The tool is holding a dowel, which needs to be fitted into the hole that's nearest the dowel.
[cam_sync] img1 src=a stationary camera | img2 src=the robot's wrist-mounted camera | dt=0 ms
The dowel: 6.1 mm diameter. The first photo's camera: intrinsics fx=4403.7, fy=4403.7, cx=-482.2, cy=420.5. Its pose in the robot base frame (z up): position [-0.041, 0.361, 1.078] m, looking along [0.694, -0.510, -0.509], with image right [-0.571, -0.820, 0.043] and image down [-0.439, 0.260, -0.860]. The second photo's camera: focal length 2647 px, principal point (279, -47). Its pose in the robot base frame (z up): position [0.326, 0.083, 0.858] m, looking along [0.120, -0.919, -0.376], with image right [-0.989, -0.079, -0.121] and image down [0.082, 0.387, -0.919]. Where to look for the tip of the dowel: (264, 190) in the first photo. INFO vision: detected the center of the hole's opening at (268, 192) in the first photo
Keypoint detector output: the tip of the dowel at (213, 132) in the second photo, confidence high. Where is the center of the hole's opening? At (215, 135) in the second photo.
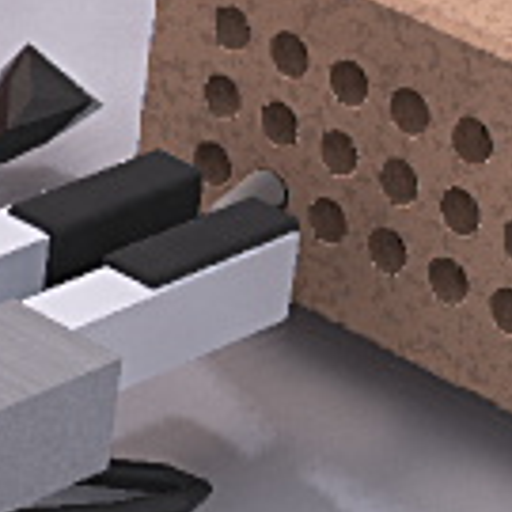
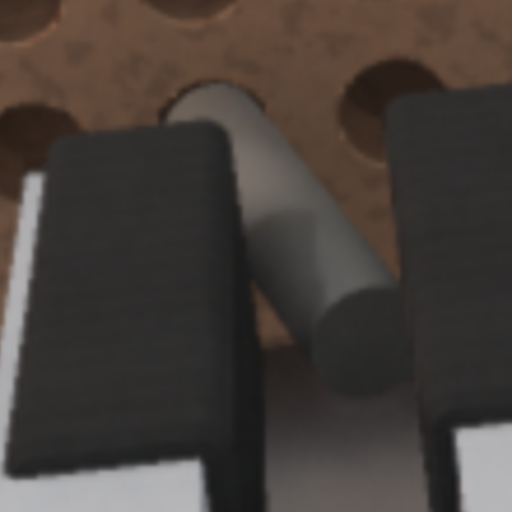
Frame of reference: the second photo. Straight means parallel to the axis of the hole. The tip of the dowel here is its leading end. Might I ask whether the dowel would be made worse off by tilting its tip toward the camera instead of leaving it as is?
No
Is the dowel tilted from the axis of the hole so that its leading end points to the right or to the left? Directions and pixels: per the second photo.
Left
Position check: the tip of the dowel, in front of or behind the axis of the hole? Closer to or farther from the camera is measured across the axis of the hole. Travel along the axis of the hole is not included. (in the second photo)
In front
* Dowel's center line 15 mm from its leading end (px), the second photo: (288, 234)
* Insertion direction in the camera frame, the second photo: [-0.02, -0.38, 0.93]
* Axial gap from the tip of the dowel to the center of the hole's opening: 1.0 mm
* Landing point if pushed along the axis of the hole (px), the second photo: (213, 124)
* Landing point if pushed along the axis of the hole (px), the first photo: (269, 188)
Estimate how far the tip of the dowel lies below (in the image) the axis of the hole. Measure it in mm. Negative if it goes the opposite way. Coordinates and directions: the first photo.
-0.6
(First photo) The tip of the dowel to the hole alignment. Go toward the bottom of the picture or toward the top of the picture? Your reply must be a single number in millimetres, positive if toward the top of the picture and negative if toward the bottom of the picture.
-0.6
